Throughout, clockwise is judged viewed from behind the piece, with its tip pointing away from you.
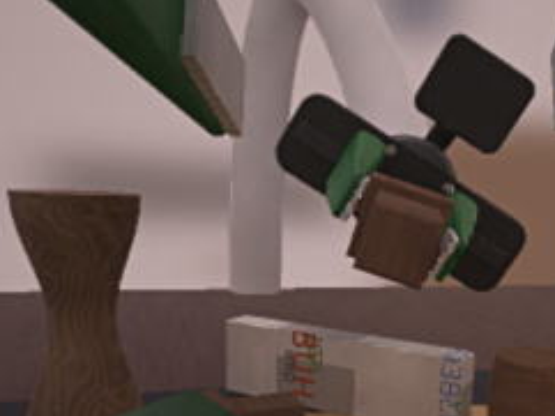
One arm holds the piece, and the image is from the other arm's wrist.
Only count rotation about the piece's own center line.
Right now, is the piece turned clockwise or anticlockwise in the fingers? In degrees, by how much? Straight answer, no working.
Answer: clockwise, 14°
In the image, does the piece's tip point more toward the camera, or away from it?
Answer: toward
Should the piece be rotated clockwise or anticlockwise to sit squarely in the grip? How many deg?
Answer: anticlockwise, 14°
